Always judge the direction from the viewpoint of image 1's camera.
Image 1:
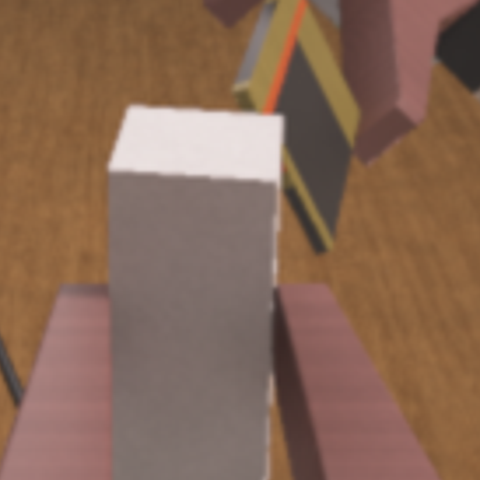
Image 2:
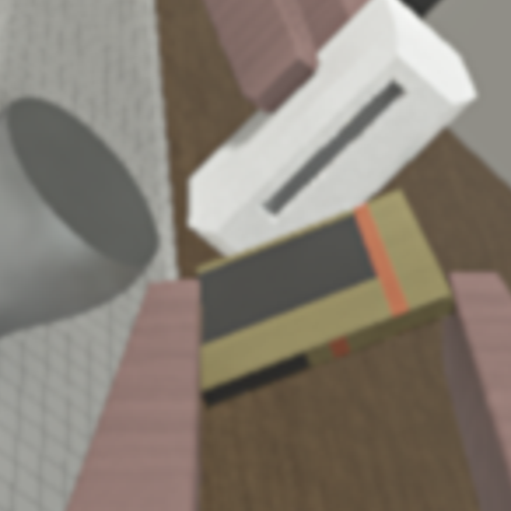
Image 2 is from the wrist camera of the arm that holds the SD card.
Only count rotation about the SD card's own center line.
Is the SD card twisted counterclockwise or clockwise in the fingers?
clockwise
